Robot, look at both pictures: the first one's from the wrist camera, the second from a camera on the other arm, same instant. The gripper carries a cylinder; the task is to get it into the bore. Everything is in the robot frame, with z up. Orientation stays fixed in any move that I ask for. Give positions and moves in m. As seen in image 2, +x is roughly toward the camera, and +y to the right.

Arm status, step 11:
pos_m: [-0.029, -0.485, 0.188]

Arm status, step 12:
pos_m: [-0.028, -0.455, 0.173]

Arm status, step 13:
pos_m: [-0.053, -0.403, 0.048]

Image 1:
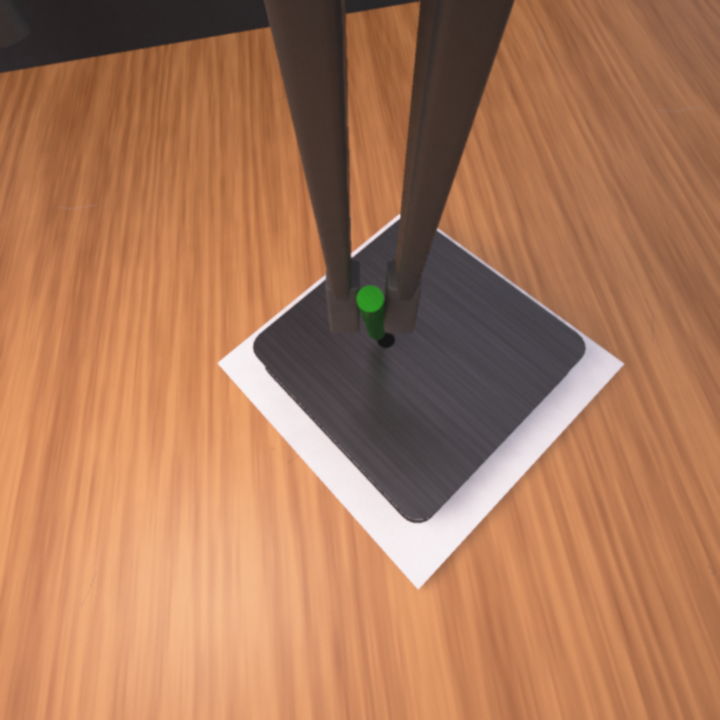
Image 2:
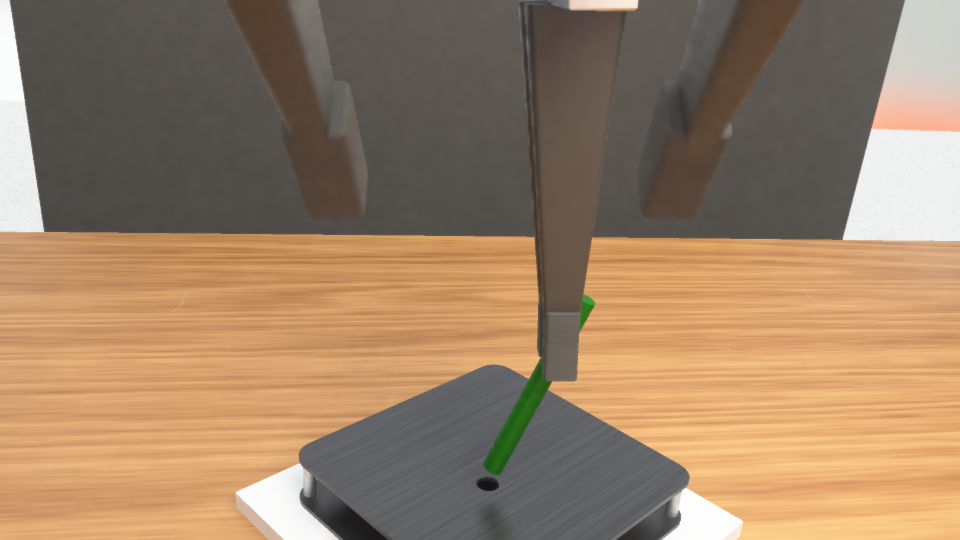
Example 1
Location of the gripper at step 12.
[-0.028, -0.455, 0.173]

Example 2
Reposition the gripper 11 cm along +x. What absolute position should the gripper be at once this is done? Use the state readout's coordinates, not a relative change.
[0.057, -0.403, 0.048]

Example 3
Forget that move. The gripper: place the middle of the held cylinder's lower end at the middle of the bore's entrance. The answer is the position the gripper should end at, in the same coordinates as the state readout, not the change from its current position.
[-0.057, -0.404, 0.038]
